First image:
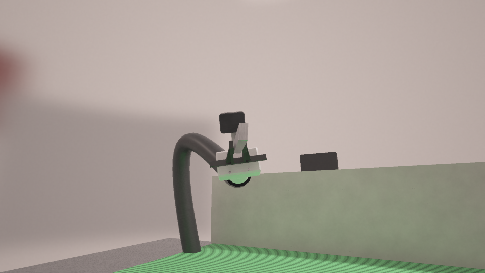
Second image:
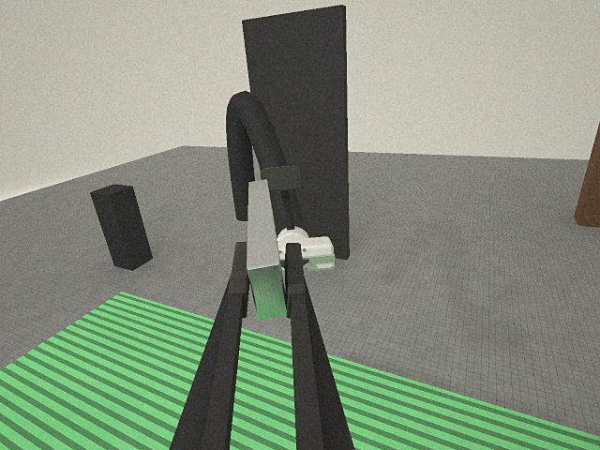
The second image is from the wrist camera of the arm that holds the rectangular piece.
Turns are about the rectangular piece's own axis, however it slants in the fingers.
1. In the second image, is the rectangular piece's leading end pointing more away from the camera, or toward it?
away

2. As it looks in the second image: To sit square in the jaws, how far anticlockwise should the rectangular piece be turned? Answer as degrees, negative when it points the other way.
-11
